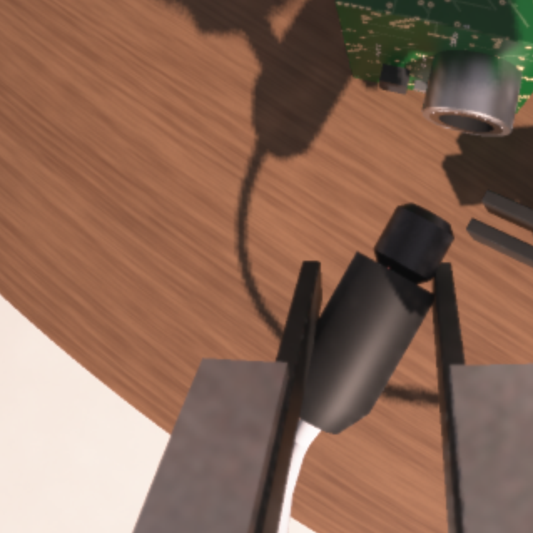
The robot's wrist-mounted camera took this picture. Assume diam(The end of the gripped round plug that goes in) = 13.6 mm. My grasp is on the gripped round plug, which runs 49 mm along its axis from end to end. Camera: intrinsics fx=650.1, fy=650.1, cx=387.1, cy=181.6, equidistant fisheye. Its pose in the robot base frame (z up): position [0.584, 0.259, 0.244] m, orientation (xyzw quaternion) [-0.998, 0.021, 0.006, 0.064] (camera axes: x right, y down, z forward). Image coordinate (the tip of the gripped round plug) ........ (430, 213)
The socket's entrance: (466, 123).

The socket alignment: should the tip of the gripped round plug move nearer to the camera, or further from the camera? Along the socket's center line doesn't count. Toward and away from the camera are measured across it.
Further

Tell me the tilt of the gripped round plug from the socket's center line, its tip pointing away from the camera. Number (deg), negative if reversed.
1

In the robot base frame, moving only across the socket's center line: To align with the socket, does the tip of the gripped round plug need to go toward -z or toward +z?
-z

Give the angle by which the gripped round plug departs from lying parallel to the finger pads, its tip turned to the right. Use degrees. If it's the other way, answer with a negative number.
29

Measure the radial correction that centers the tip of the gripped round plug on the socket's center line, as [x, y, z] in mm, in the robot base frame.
[4.6, -1.3, -24.7]

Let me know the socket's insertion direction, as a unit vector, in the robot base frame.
[0.26, 0.97, 0.00]

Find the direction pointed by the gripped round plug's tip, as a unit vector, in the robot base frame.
[0.53, 0.85, -0.01]

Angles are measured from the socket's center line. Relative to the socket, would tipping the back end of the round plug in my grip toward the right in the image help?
Yes

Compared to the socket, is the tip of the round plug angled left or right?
Right.

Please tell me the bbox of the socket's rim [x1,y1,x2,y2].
[438, 114, 494, 131]

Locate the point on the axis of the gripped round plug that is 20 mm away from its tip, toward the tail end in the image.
(382, 298)

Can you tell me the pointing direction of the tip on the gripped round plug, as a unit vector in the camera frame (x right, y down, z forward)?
[0.49, -0.86, 0.11]

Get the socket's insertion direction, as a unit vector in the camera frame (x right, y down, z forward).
[0.22, -0.97, 0.12]

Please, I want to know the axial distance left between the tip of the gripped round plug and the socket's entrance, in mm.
26

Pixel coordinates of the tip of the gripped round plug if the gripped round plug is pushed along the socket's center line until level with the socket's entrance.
(456, 93)
